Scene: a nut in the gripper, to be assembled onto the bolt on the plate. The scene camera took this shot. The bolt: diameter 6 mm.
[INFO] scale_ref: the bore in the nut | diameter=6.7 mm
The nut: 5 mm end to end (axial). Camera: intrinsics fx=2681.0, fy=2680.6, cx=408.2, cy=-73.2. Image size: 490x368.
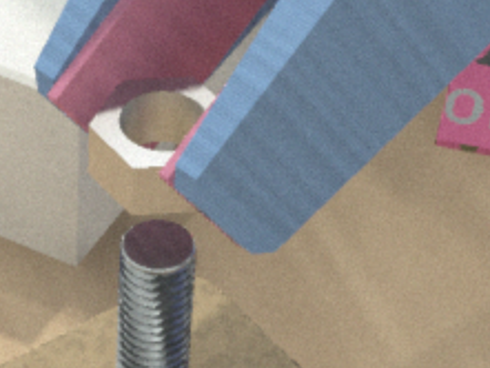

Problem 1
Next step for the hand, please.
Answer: It's lined up and straight, so slide it straight on.
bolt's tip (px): (158,244)
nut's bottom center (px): (161,171)
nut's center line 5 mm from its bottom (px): (164,122)
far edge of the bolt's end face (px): (159,217)
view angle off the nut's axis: 47°
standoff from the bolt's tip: 7.7 mm
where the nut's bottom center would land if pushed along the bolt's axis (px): (158,244)
